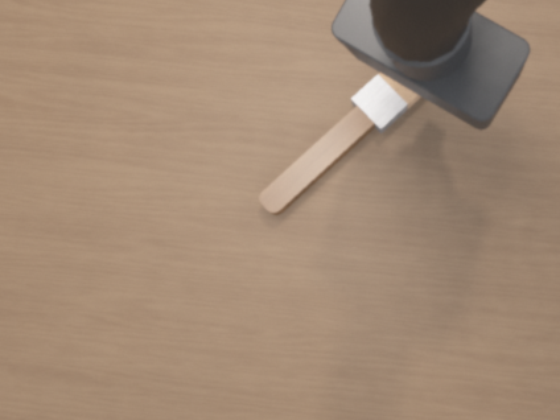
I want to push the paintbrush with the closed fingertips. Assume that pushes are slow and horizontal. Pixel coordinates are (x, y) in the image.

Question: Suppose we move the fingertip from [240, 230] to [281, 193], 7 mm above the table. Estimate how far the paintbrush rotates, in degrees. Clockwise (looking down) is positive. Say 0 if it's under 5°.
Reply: 0
